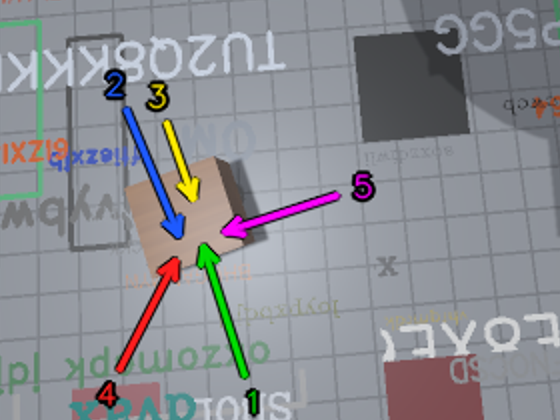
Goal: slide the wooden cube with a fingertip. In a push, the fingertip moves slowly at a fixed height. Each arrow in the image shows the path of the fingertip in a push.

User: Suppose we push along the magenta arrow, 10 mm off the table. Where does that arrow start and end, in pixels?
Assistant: From [336, 195] to [225, 231]

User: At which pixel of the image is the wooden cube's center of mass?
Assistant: [193, 216]

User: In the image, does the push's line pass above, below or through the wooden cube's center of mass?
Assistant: Below it

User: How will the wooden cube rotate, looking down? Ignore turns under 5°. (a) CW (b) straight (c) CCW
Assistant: a
